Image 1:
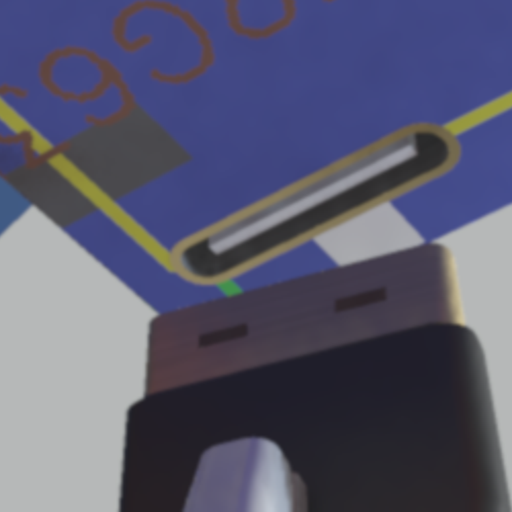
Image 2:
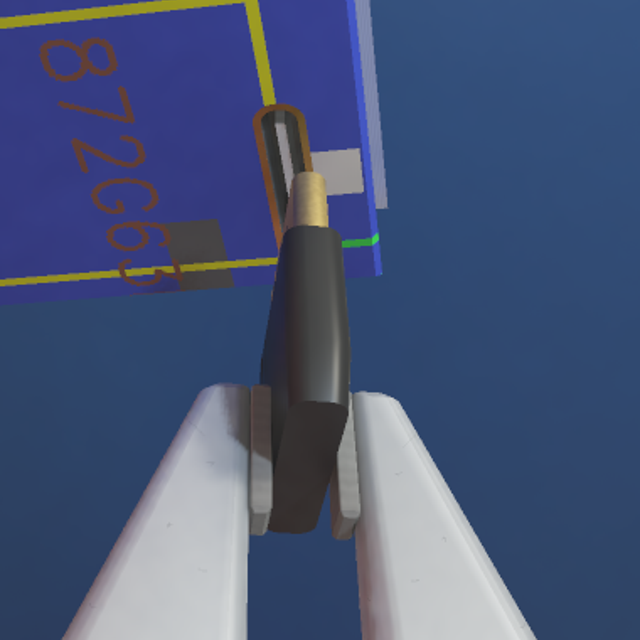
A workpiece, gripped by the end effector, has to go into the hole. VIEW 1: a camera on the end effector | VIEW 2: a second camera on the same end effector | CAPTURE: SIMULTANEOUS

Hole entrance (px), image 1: (310, 207)
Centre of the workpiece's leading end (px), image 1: (297, 292)
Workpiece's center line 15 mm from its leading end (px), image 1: (303, 433)
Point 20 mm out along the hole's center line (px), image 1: (317, 377)
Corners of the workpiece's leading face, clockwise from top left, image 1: (143, 316), (443, 236), (457, 268), (162, 344)
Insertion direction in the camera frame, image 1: [0.01, -0.58, 0.81]
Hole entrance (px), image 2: (290, 187)
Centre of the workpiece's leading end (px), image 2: (296, 246)
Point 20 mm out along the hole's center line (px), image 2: (291, 301)
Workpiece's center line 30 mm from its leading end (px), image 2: (302, 455)
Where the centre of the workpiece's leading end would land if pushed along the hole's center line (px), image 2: (295, 197)
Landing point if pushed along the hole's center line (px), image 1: (295, 218)

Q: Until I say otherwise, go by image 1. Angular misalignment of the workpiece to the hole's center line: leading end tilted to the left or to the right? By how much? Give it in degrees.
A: 0 degrees

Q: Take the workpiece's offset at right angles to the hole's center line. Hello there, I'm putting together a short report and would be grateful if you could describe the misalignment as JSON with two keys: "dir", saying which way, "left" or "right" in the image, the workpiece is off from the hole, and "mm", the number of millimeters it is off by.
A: {"dir": "left", "mm": 1.5}

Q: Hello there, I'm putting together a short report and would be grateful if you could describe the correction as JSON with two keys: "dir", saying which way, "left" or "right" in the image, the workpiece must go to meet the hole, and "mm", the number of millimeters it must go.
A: {"dir": "right", "mm": 1.5}

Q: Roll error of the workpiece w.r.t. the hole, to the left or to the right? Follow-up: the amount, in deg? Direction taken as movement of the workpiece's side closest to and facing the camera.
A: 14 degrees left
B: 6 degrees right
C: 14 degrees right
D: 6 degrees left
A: C

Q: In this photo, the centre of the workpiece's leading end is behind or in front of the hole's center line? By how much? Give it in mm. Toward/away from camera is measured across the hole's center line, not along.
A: Behind, 1.5 mm

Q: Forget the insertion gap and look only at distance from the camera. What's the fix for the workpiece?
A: Move it toward the camera.

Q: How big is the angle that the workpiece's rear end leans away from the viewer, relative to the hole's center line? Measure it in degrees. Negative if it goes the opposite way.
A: +1

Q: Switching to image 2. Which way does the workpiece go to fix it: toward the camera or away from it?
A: Toward the camera, 2.0 mm.
